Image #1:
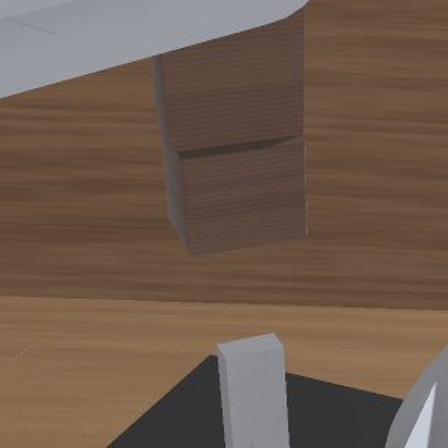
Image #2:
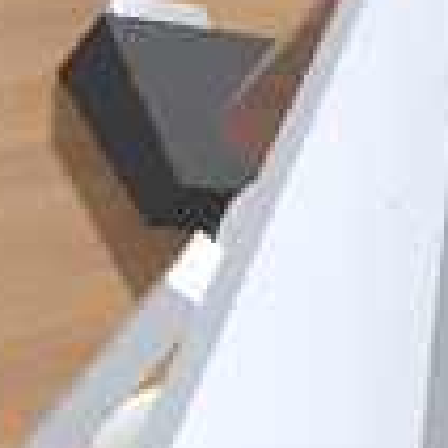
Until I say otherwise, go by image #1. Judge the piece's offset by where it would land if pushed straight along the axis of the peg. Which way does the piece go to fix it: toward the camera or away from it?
Toward the camera, 1.3 mm.

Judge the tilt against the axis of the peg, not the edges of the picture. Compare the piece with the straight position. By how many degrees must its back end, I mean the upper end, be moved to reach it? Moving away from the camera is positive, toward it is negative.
+3°

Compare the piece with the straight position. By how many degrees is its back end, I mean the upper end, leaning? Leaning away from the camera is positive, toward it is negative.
-3°
